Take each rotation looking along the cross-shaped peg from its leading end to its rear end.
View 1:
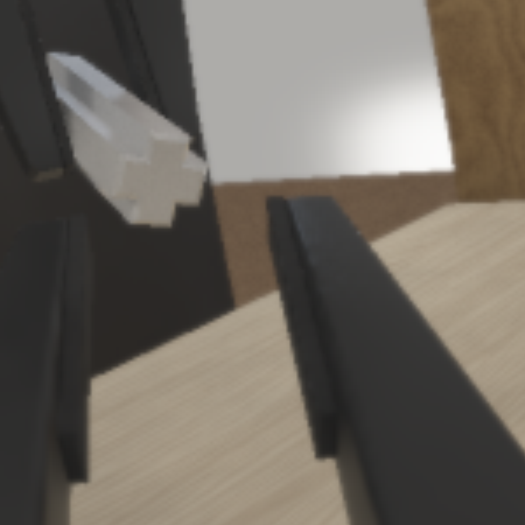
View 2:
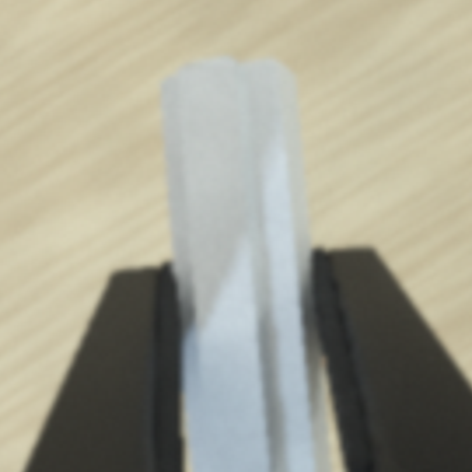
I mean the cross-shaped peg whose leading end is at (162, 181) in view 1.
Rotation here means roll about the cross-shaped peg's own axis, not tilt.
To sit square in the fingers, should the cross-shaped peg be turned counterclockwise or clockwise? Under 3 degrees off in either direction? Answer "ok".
counterclockwise
